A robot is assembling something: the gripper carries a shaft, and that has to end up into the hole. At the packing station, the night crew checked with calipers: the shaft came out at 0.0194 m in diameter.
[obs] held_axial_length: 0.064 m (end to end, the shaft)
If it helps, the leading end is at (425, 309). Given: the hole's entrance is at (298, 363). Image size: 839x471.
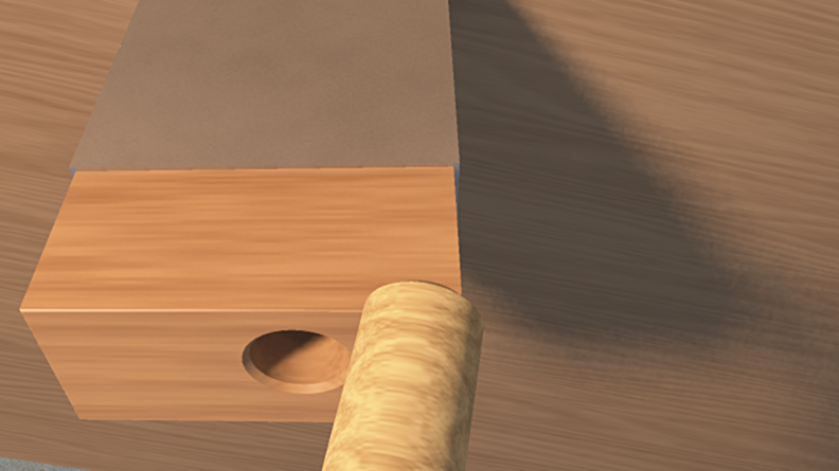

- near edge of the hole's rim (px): (297, 334)
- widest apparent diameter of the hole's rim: 100 px
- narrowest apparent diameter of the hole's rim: 56 px
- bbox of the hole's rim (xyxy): [248, 334, 348, 390]
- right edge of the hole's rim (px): (348, 366)
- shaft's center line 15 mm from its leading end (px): (409, 390)
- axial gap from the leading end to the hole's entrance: 13 mm
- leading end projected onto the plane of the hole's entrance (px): (423, 250)
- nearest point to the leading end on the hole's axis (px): (292, 419)

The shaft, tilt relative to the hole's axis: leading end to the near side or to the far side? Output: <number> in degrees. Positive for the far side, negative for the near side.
-2

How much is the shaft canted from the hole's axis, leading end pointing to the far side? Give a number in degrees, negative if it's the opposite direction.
-2

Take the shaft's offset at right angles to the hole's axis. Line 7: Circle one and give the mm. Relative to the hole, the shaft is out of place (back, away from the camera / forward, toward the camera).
Forward, toward the camera, 37 mm

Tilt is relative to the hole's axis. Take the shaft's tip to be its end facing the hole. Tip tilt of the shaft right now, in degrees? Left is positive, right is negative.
-10°

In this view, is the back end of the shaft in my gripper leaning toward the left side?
Yes

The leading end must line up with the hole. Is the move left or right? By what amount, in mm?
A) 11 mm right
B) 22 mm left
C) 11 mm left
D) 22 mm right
B

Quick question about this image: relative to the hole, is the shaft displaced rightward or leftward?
It's displaced rightward.
